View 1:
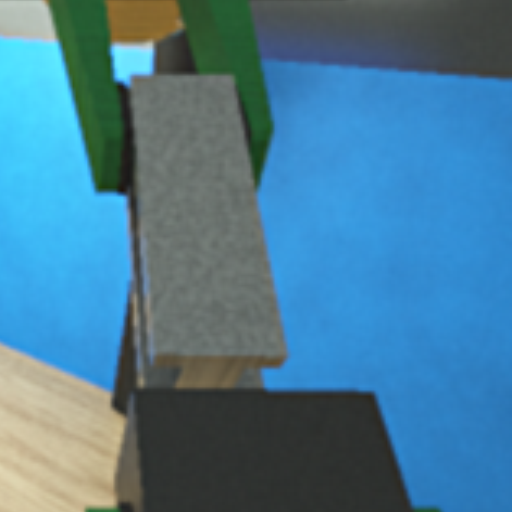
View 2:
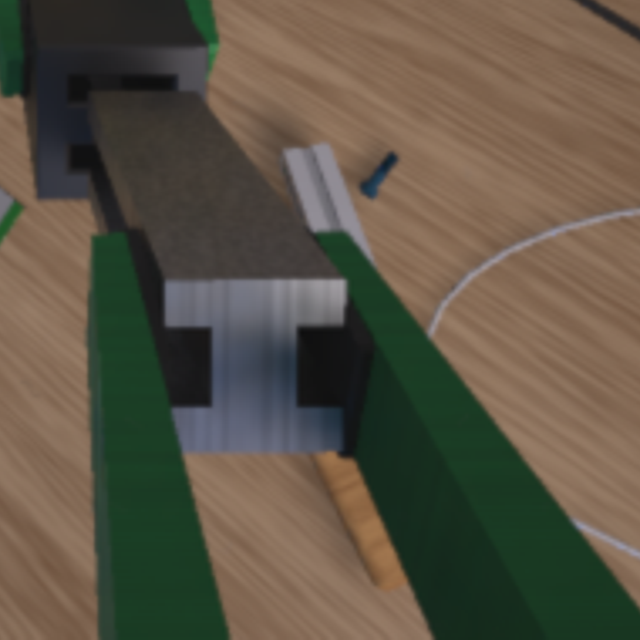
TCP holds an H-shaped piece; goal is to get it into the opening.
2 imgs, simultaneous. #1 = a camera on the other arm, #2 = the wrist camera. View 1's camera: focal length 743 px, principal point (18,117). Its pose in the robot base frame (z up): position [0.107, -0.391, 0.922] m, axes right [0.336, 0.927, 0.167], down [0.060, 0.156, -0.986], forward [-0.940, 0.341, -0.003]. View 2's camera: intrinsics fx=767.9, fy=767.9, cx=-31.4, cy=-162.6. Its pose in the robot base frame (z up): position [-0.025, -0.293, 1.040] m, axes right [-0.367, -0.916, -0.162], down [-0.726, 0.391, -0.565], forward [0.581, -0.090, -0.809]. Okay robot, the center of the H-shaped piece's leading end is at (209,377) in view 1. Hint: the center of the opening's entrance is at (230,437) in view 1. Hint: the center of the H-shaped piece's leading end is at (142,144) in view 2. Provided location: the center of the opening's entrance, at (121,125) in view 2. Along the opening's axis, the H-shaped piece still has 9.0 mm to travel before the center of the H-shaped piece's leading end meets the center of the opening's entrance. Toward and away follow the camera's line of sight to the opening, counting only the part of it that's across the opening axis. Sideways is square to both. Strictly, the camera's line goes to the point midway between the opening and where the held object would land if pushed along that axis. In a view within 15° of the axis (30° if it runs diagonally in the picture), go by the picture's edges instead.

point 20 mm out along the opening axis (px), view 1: (210,322)
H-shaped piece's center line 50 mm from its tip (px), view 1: (177,133)
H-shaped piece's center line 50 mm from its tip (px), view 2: (233,324)
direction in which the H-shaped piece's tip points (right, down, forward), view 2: [0.00, -0.05, 1.00]
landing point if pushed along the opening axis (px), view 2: (132,118)
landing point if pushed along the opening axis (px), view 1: (218,432)
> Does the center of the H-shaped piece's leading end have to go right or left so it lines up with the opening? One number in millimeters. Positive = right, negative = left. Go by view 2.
-2.5
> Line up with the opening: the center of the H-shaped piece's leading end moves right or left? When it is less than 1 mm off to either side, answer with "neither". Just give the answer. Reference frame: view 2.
left
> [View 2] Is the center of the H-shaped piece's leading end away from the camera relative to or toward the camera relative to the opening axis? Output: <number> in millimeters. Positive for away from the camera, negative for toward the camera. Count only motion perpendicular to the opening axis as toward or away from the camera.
-0.6
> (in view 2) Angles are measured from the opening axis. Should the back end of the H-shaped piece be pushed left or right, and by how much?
Left, 2.6°
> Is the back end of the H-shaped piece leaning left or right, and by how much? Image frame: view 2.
Right, 2.6°
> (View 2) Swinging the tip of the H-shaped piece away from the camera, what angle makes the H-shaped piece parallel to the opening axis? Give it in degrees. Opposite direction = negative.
-7.4
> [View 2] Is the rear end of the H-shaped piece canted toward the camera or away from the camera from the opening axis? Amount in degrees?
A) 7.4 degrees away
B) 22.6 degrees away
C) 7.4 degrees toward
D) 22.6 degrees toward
C
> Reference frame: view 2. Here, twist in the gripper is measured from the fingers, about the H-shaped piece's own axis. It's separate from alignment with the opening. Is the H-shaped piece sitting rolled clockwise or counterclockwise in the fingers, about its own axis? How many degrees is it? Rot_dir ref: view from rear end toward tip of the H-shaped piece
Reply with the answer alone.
0.0 degrees
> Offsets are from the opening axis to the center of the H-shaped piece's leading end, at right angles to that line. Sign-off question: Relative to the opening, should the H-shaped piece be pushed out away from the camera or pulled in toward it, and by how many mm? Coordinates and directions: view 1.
Out away from the camera, 1.9 mm
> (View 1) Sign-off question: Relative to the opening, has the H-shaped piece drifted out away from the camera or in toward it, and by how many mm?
In toward the camera, 1.9 mm
